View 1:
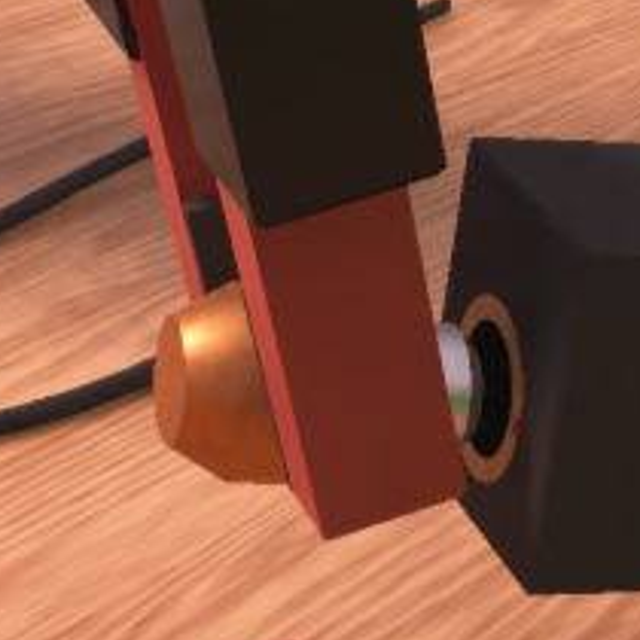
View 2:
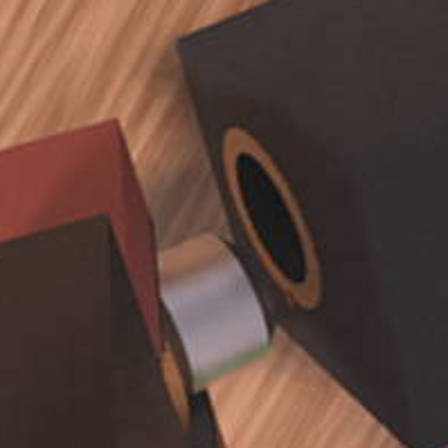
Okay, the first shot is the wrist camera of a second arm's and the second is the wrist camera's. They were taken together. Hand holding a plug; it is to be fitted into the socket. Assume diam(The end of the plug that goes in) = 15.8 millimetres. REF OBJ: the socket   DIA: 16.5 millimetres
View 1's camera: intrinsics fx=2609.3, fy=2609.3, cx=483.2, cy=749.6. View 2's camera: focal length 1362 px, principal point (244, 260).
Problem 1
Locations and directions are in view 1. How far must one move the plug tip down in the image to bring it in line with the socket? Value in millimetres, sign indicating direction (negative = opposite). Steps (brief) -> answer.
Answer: Leading end at (465, 392), socket at (486, 388)
Gap along the axis ≈ 5.1 mm
Pushed straight in, it lands at (506, 392)
Its miss has a component of 4.0 px down in the image
Scale that way ≈ 8.57 px/mm
Offset = 4.0 / 8.57 = 0.5 mm
=> -0.5
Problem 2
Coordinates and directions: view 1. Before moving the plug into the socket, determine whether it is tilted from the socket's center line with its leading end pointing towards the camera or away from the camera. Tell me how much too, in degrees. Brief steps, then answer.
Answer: If it were straight, the plug would be seen about 68° from end-on
It's seen about 70° from end-on
Its back end leans 70 - 68 = 2° away from the camera, so its leading end points towards the camera
=> 2° towards
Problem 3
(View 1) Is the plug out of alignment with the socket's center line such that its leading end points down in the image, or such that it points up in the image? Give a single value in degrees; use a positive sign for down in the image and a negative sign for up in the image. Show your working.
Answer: Leading end at (465, 392)
30 mm back along its center line: (214, 382)
If it were straight, that would be at (216, 393)
The difference has a component of 11.1 px up in the image
At about 9.03 px/mm, that's 11.1 / 9.03 = 1.2 mm
Its back end leans asin(1.2 / 30) = 2° that way, so its leading end points down in the image
=> +2
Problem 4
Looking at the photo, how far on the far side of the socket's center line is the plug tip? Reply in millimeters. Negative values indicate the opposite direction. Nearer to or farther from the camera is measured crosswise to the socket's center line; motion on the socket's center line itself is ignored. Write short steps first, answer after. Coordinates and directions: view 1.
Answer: View 1: leading end at (465, 392), socket at (486, 388)
View 2: leading end at (251, 289), socket at (270, 218)
Let g be the gap along the axis, d the offset away from view 1's camera, and s the offset downward in view 1
s ≈ 0.5 mm
In view 1 it looks 2.3 mm out along the axis: 0.93 g + 0.38 d = 2.3
In view 2 it looks 6.3 mm across the axis (down is positive): -0.99 d - 0.11 s = 6.3
Solving: g = 5.1 mm, d = -6.4 mm
=> -6.4
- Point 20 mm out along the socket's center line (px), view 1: (326, 389)
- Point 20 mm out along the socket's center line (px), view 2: (111, 292)
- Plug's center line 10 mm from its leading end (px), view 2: (173, 324)
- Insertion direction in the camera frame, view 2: [0.88, -0.41, 0.25]
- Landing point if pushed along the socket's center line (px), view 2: (291, 270)
